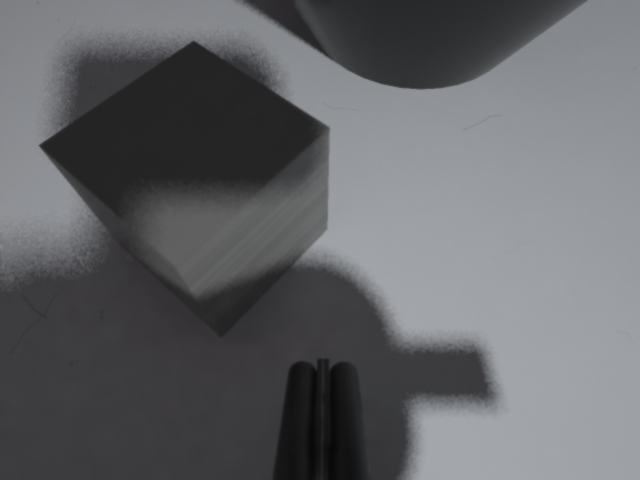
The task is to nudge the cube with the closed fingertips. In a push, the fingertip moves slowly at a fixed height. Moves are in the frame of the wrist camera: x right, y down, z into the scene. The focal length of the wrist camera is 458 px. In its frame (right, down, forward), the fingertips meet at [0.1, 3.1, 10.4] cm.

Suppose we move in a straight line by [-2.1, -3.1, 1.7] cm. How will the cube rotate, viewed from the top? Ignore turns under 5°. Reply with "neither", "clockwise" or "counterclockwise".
neither

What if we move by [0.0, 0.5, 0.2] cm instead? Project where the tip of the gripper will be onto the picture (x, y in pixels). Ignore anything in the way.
[322, 394]

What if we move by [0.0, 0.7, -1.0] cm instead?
[323, 427]
